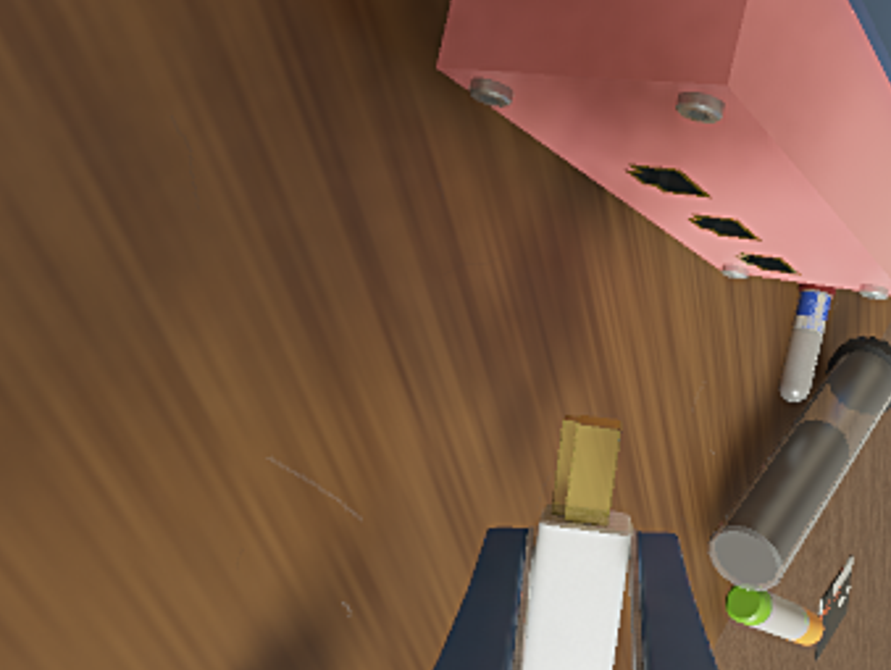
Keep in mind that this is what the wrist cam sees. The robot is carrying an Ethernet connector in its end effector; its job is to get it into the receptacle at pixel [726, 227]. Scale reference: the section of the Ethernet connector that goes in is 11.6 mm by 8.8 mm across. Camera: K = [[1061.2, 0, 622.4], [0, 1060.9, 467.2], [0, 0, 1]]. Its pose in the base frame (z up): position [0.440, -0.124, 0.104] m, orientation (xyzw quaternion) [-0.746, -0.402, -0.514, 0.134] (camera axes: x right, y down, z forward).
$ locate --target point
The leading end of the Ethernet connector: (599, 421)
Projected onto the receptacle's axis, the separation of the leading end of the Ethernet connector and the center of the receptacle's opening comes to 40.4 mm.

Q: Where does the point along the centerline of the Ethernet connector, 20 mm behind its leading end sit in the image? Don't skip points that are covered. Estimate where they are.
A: (582, 547)

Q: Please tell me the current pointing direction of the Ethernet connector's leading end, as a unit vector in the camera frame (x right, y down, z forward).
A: [0.14, -0.98, -0.16]

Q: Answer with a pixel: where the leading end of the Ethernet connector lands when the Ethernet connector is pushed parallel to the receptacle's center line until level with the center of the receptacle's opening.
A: (659, 162)

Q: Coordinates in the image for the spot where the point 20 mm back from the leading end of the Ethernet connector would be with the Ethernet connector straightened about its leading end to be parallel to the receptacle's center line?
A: (570, 548)

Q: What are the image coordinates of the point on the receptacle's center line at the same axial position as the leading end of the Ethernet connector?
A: (676, 442)

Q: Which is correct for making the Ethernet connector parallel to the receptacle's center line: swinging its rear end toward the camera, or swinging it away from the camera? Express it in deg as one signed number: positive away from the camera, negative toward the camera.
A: -8

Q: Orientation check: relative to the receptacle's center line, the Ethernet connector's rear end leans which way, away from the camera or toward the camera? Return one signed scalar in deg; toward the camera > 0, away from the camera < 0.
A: -8

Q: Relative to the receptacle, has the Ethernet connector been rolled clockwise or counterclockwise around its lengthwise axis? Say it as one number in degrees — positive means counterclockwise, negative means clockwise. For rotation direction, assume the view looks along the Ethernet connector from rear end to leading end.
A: -28

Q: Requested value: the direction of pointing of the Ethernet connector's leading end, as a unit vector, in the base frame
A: [-0.80, 0.60, -0.02]

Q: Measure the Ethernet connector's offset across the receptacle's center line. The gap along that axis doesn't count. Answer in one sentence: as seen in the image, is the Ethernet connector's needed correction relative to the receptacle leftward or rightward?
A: Its needed correction is rightward.

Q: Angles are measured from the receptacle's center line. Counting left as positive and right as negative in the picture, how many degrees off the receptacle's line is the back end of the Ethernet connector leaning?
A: -5°

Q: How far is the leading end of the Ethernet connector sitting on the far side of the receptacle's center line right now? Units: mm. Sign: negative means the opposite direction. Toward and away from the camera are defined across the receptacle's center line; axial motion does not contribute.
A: -33

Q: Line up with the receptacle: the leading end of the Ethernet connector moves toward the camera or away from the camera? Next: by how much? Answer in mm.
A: 33 mm away

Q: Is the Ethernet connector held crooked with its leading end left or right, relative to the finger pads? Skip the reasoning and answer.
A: right
